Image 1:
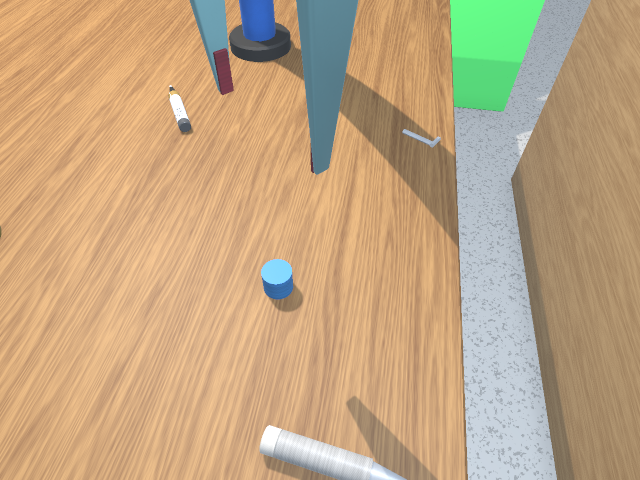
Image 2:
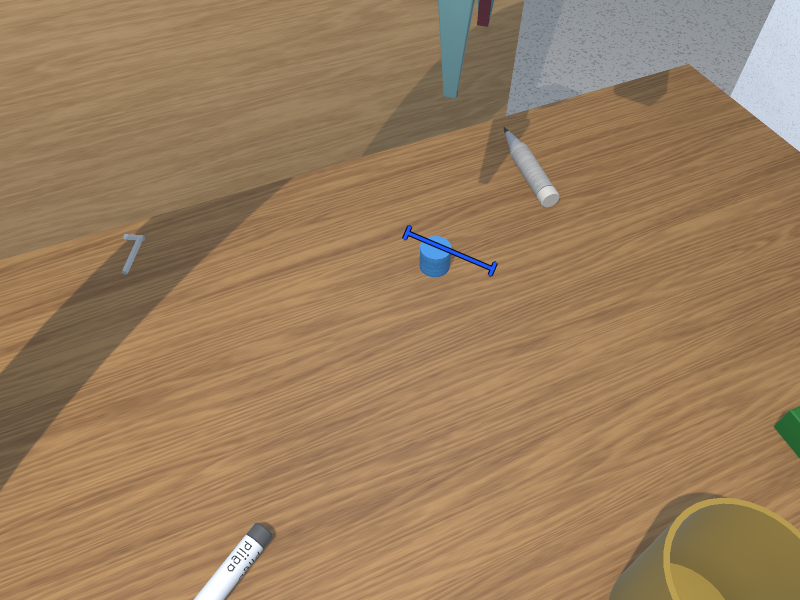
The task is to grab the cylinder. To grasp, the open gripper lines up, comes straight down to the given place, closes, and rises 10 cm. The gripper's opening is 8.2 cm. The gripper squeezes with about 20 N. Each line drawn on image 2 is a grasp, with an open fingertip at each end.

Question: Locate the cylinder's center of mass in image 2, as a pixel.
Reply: [435, 256]
